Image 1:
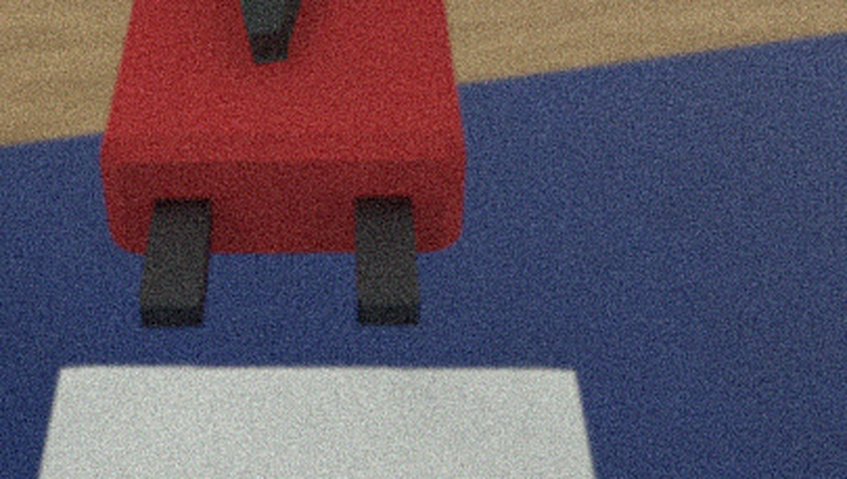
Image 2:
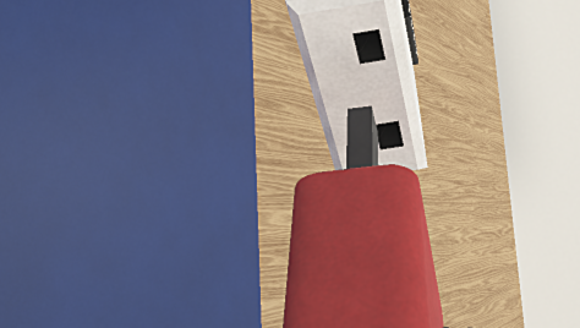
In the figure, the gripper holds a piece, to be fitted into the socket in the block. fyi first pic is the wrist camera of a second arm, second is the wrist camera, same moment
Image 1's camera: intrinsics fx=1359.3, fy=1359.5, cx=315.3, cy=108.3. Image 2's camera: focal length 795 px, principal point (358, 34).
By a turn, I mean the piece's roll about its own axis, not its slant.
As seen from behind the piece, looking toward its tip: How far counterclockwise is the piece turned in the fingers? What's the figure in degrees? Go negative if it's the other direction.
8
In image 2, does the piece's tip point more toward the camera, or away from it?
away
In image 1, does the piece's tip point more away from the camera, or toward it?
toward
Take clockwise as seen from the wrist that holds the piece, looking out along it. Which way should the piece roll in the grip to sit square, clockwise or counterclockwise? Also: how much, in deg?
8 deg clockwise
